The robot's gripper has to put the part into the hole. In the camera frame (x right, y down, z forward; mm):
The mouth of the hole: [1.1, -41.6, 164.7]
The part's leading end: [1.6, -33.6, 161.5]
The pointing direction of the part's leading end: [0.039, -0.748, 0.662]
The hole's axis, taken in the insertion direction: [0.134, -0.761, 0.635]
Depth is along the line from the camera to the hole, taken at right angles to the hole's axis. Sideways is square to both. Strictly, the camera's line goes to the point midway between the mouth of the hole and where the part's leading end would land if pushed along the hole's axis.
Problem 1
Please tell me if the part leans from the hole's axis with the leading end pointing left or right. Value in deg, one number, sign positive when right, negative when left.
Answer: -5
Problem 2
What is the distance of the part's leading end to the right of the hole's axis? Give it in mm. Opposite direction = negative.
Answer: 2.0
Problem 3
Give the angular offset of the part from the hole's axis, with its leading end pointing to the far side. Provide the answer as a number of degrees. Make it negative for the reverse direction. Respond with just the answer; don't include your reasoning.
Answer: 3
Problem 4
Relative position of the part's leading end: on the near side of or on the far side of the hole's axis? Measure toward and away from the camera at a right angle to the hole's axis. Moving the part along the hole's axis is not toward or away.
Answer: Far side
